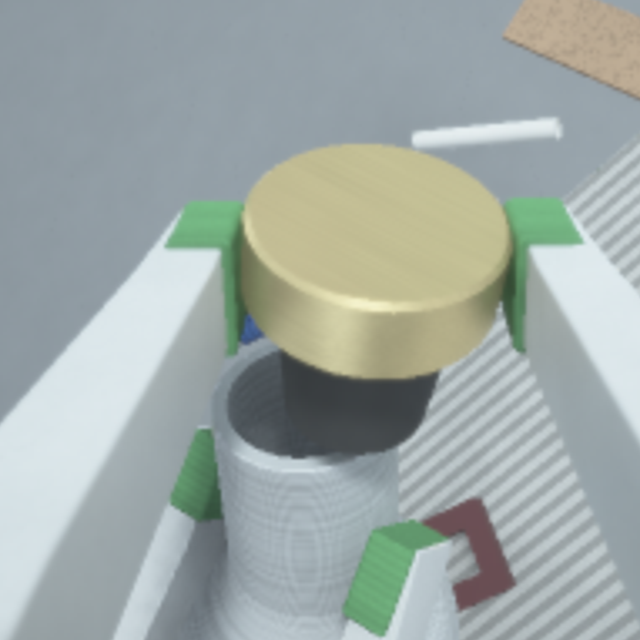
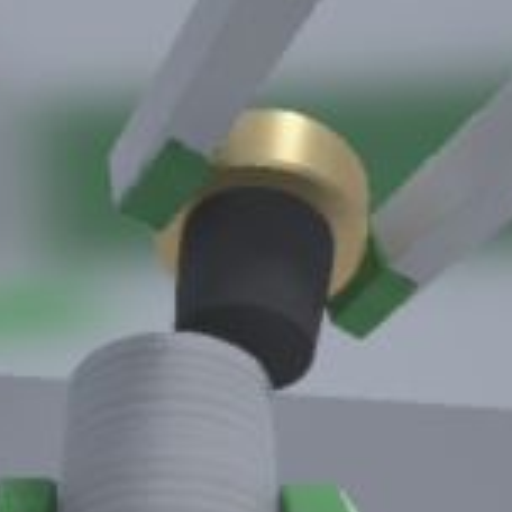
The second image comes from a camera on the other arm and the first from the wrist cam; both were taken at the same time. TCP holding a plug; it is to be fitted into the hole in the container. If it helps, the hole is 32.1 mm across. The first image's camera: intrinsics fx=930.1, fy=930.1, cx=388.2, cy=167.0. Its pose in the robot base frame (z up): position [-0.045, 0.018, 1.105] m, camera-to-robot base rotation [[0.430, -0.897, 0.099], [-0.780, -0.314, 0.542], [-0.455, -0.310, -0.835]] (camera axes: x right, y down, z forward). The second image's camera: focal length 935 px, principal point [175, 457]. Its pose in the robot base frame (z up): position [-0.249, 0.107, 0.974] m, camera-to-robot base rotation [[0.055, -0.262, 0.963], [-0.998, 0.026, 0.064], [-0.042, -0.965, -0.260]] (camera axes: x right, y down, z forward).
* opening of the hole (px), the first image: [305, 397]
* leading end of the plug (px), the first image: [355, 396]
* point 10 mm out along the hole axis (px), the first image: [303, 360]
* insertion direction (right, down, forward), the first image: [0.00, 0.87, 0.50]
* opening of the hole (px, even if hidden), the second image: [169, 395]
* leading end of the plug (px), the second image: [243, 351]
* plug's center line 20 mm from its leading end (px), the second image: [253, 274]
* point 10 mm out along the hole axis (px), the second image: [170, 352]
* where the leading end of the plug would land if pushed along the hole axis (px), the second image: [244, 391]
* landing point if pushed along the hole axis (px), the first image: [356, 431]
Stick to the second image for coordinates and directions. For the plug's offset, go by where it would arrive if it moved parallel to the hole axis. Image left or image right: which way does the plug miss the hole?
Image right
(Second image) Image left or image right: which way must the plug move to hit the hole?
Image left
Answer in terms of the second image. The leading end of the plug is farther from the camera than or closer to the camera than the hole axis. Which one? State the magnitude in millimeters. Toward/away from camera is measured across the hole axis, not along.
1.1 mm closer
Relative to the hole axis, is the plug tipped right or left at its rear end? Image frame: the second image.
right
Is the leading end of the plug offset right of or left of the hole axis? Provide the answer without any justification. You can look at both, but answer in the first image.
right
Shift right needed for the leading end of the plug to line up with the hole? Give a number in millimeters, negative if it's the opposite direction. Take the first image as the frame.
-9.8
